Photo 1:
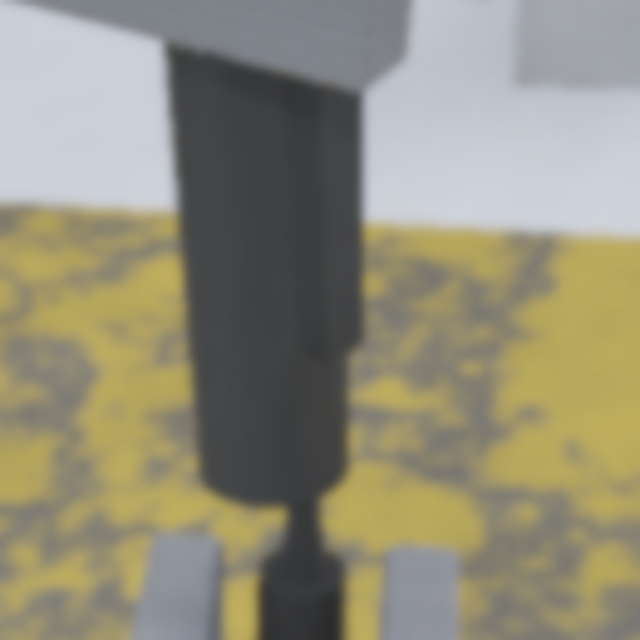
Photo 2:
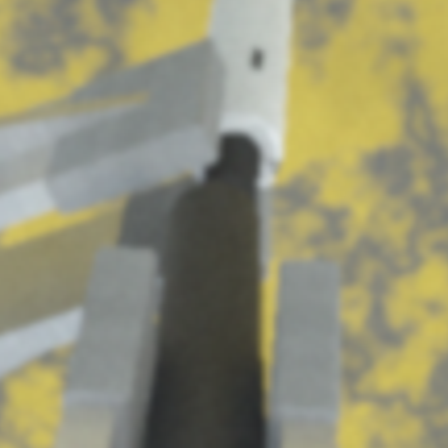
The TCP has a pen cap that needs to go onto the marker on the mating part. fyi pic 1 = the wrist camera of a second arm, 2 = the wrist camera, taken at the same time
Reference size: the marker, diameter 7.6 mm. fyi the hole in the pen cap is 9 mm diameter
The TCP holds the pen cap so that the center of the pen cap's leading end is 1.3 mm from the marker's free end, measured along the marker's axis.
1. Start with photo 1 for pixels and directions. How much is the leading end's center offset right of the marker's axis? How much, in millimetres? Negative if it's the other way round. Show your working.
Leading end at (274, 472), marker at (304, 486)
Gap along the axis ≈ 1.3 mm
Pushed straight on, it lands at (274, 487)
Its miss has a component of 30.6 px left
Scale that way ≈ 13.69 px/mm
Offset = 30.6 / 13.69 = 2.2 mm
=> -2.2

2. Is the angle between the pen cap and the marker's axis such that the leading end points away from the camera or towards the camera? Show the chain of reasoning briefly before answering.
If it were straight, the pen cap would be seen about 56° from end-on
It's seen about 61° from end-on
Its back end leans 61 - 56 = 5° away from the camera, so its leading end points towards the camera
=> Towards

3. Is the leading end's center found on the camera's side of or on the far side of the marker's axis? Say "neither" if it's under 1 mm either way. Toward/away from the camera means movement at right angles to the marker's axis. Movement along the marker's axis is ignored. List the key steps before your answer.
Photo 1: leading end at (274, 472), marker at (304, 486)
Photo 2: leading end at (214, 223), marker at (224, 232)
Let g be the gap along the axis, d the offset away from photo 1's camera, and s the offset to the right in photo 1
s ≈ -2.2 mm
In photo 1 it looks 1.0 mm out along the axis: 0.83 g + 0.56 d + 0.01 s = 1.0
In photo 2 it looks -1.3 mm across the axis (right is positive): 0.86 d + 0.52 s = -1.3
Solving: g = 1.4 mm, d = -0.2 mm
=> neither

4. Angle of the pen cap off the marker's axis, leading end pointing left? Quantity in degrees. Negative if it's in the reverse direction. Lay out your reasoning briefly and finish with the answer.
Leading end at (274, 472)
20 mm back along its center line: (261, 194)
If it were straight, that would be at (276, 204)
The difference has a component of 16.3 px left
At about 15.67 px/mm, that's 16.3 / 15.67 = 1.0 mm
Its back end leans asin(1.0 / 20) = 3° that way, so its leading end points right
=> -3
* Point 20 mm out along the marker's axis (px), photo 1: (311, 223)
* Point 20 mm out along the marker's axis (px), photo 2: (213, 328)
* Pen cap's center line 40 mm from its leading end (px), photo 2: (206, 413)
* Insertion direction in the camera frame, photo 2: [0.09, -0.64, 0.76]
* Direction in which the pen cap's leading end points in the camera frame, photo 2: [0.04, -0.58, 0.82]
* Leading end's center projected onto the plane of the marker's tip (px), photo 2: (215, 217)
